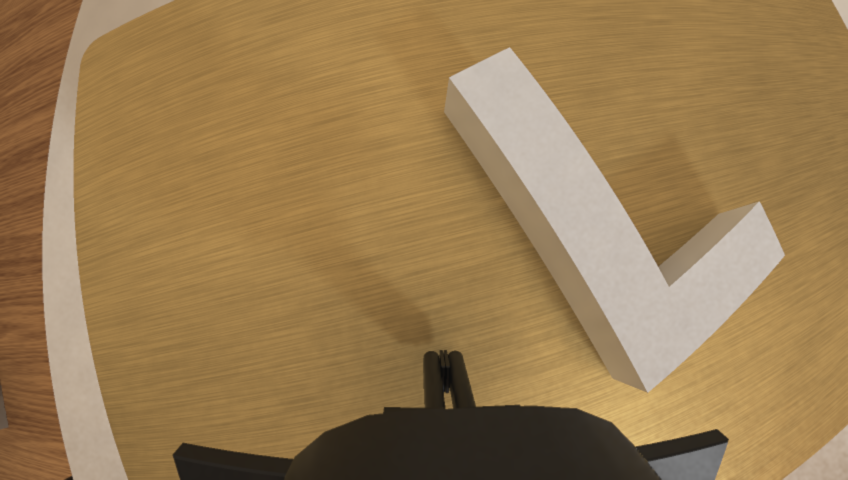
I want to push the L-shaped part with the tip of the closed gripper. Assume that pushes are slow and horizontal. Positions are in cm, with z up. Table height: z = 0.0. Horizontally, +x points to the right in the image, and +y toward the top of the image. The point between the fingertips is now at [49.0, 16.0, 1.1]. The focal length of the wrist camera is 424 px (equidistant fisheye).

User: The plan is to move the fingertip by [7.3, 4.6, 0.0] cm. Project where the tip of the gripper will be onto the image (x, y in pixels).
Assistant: [621, 239]

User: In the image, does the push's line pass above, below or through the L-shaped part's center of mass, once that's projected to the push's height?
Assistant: Through it

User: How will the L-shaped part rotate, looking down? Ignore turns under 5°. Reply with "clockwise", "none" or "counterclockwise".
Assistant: none

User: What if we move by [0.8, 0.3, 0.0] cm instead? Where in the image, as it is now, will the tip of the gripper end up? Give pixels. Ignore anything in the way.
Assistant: [465, 355]
